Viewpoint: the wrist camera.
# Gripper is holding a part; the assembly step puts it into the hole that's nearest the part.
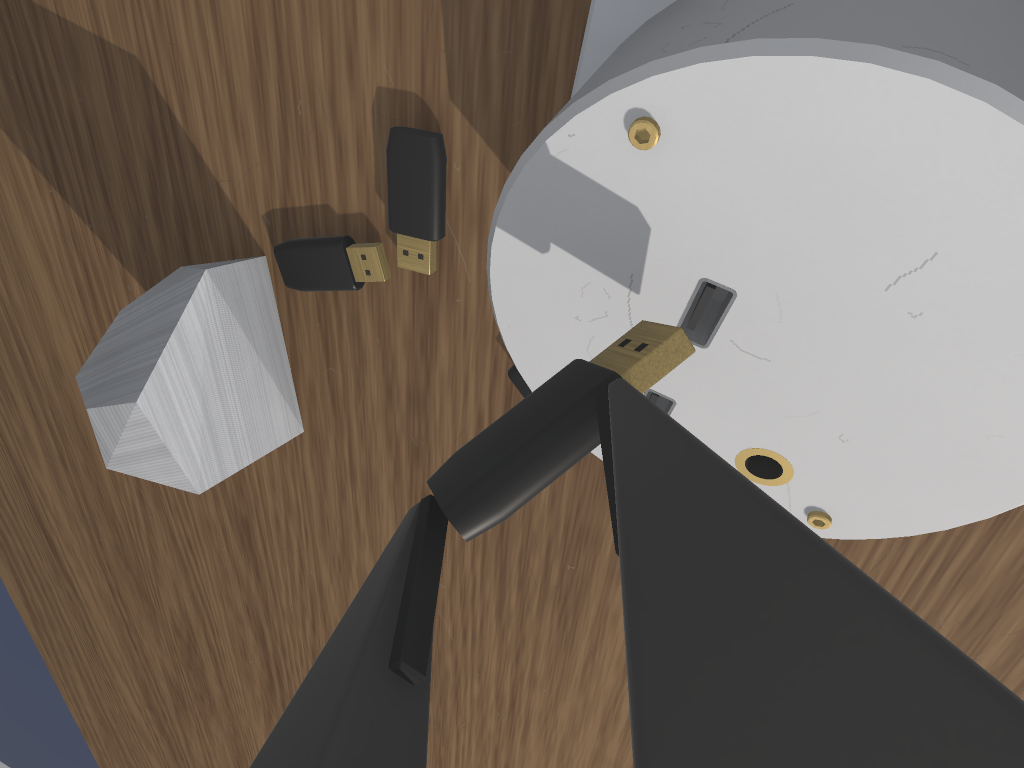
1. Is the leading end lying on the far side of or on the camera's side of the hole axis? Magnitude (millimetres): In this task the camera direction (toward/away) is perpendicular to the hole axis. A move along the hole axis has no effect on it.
0 mm
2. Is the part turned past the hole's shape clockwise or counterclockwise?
clockwise
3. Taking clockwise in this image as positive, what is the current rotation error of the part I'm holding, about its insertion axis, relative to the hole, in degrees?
+38.7°
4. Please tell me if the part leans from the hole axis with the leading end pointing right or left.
right
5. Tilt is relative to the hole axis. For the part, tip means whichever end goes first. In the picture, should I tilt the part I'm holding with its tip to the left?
Yes
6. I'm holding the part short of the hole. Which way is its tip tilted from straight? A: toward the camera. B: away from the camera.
A
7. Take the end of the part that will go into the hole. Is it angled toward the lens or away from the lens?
Toward the lens
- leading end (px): (668, 334)
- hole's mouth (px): (704, 314)
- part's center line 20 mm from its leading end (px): (566, 414)
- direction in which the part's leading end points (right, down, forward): [0.79, -0.61, 0.12]
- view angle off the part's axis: 69.9°
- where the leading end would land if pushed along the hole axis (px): (682, 304)
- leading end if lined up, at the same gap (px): (690, 345)
